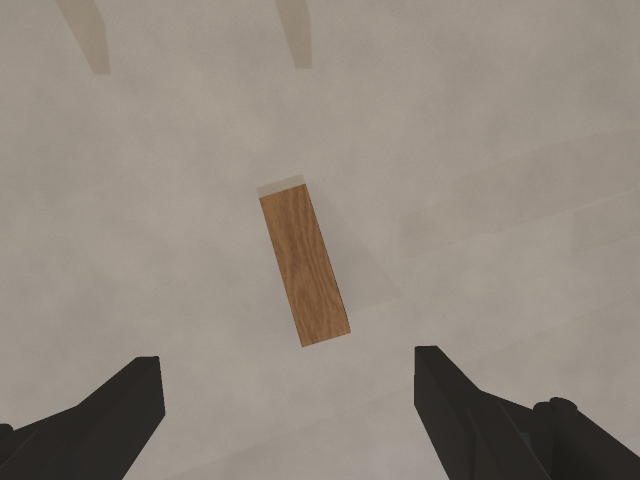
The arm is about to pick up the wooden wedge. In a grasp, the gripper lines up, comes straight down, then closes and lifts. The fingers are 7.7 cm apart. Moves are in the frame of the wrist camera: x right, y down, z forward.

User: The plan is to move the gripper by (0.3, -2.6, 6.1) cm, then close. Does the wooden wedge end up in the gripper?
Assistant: Yes.
